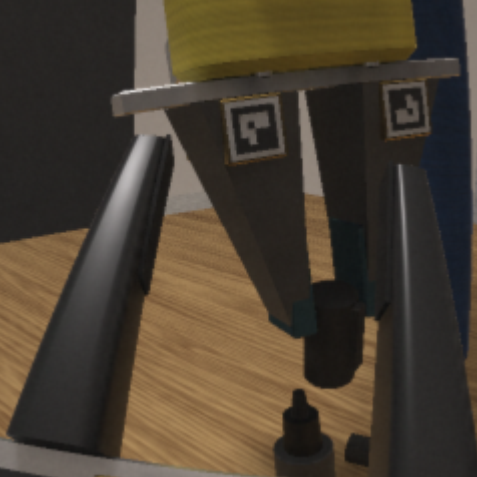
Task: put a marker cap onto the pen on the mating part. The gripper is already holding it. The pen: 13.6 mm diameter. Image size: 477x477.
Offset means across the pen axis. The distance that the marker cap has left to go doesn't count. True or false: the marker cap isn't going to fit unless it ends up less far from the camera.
True

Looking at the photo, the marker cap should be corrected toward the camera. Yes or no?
Yes

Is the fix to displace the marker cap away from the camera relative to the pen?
No

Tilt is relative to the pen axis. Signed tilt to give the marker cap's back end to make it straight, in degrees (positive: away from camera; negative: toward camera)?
+9°

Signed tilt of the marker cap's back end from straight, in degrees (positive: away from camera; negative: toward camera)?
-9°

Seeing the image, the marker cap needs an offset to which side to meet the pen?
The left

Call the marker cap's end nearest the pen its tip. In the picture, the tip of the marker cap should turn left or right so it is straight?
right

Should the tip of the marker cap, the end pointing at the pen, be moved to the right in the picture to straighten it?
Yes

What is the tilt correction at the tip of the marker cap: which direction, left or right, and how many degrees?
Right, 4°
